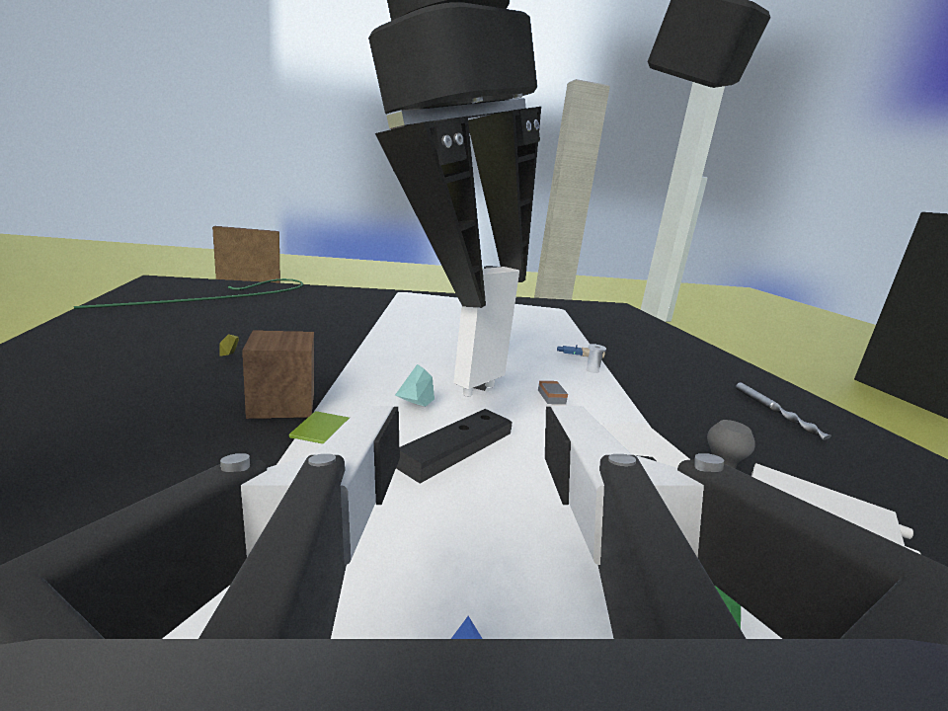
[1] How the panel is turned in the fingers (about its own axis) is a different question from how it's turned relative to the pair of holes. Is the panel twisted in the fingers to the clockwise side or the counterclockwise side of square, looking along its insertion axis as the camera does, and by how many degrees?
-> the clockwise side, 5 degrees
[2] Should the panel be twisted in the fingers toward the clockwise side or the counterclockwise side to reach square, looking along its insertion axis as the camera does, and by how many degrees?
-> the counterclockwise side, 5 degrees
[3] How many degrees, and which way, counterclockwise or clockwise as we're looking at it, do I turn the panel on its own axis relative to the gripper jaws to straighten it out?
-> 5 degrees counterclockwise
